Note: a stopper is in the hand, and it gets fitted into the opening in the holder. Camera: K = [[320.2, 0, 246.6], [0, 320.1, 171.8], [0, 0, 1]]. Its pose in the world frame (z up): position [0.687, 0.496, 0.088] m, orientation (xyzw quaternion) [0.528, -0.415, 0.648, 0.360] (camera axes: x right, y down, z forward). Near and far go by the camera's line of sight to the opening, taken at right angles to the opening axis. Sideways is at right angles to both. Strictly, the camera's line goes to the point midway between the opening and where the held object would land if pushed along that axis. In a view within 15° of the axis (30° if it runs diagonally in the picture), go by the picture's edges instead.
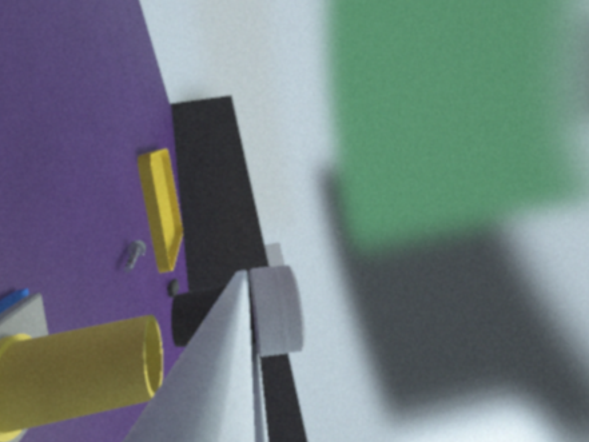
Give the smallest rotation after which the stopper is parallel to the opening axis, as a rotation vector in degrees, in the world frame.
[2, 4, 0]

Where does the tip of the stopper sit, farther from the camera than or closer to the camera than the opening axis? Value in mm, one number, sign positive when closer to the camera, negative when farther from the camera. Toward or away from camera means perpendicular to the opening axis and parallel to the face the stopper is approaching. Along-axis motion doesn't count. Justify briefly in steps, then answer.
Leading end at [176, 319], opening at [154, 354]
Gap along the axis ≈ 7.3 mm
Pushed straight in, it lands at [154, 324]
Its miss has a component of 2.7 px farther from the camera
Scale that way ≈ 0.74 px/mm
Offset = 2.7 / 0.74 = 3.6 mm
Answer: -3.6

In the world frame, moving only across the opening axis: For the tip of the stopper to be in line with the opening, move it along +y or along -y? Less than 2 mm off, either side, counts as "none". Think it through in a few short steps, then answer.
Move down in the image ≈ 9.0 mm, along [-1.00, 0.03, 0.00]
Move farther from the camera ≈ -3.7 mm, along [-0.03, -1.00, 0.00]
y: 9.0 × 0.03 + -3.7 × -1.0 = 4.0 mm
Answer: +y

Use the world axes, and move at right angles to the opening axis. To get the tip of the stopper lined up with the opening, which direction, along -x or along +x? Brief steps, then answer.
Move down in the image ≈ 9.0 mm, along [-1.00, 0.03, 0.00]
Move farther from the camera ≈ -3.7 mm, along [-0.03, -1.00, 0.00]
x: 9.0 × -1.0 + -3.7 × -0.03 = -8.9 mm
Answer: -x

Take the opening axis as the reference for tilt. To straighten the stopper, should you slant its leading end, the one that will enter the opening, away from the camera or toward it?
toward

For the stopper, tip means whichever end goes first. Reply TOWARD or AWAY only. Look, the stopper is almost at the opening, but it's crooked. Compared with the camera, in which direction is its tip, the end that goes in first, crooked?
AWAY

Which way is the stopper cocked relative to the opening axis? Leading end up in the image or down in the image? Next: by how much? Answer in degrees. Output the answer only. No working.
up, 4°

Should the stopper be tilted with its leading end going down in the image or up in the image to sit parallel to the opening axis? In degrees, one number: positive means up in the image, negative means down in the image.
-4
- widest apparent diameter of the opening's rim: 73 px
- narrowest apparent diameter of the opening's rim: 16 px
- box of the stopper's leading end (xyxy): [170, 294, 181, 346]
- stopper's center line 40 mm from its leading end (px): [291, 306]
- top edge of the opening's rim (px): [152, 319]
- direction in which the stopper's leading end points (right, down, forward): [-0.99, 0.10, -0.03]
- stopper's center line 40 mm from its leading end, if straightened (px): [288, 297]
